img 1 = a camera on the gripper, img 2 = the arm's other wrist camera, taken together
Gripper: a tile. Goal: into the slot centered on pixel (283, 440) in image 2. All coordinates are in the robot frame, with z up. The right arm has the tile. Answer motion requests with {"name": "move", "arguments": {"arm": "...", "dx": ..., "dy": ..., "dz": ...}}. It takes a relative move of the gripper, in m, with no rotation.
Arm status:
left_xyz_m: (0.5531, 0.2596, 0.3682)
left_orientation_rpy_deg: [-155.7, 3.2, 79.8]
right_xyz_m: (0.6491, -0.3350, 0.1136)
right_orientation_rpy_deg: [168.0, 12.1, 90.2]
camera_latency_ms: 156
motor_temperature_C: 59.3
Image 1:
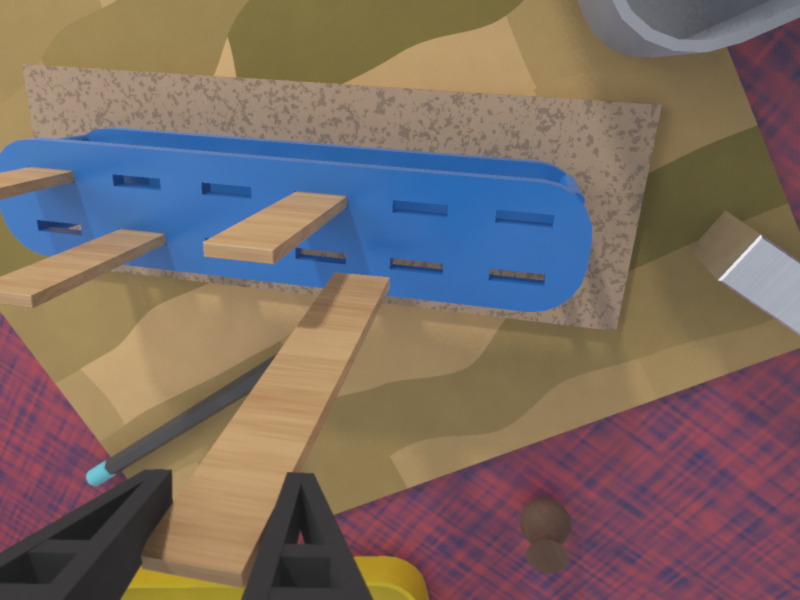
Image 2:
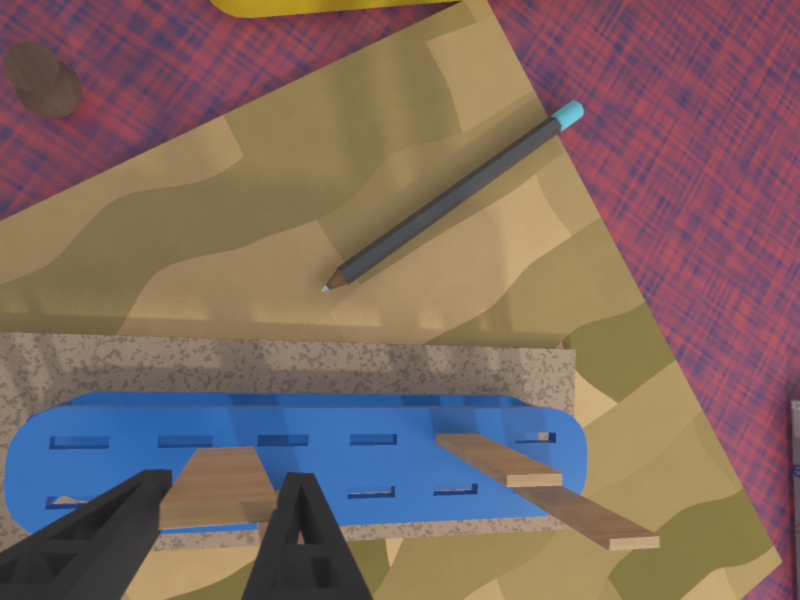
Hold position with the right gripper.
{"name": "move", "arguments": {"arm": "right", "dx": 0.0000, "dy": 0.0000, "dz": 0.0000}}
